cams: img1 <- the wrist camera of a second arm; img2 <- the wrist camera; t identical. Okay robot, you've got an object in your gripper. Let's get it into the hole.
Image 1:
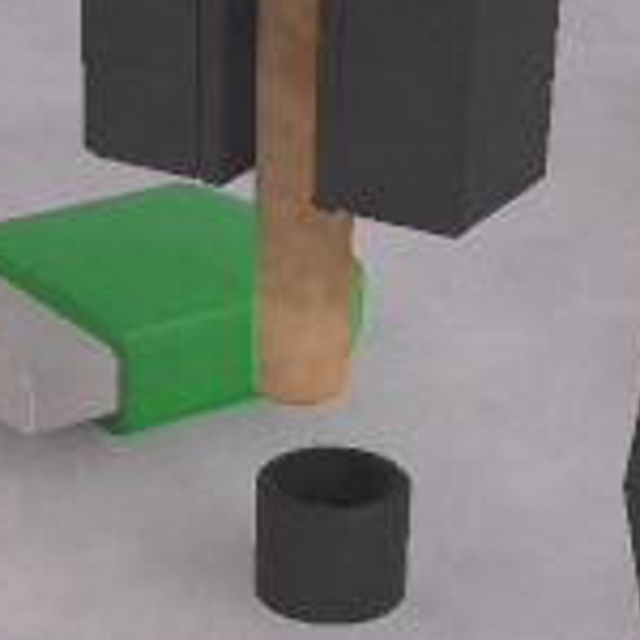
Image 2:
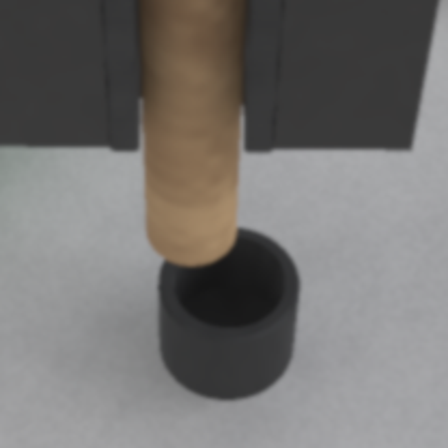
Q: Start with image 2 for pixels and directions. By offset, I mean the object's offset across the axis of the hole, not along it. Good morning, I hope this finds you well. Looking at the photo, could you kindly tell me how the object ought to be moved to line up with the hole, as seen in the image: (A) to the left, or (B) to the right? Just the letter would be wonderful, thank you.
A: B
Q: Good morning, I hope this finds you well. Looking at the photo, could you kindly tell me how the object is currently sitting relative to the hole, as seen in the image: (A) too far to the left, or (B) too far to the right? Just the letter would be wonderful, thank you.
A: A
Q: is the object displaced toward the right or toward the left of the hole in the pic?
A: toward the left
